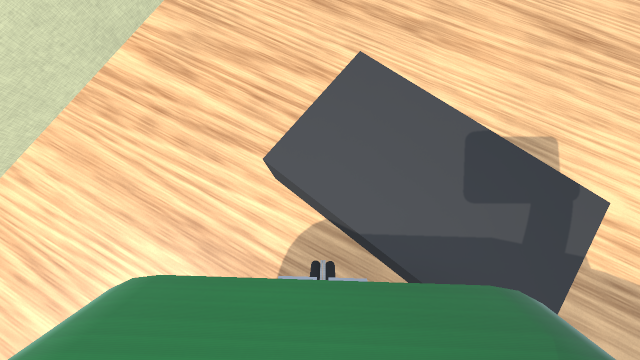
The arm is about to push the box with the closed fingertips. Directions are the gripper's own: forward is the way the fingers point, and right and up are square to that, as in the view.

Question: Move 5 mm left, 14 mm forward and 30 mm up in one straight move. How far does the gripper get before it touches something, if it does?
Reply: About 22 mm

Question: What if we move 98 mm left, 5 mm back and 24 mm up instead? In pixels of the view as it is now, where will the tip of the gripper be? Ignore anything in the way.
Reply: (102, 225)

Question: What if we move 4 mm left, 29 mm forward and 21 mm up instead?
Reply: (317, 214)

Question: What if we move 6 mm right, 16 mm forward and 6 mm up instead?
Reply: (333, 249)

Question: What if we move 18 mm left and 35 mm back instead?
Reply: (267, 334)

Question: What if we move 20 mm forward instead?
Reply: (323, 256)
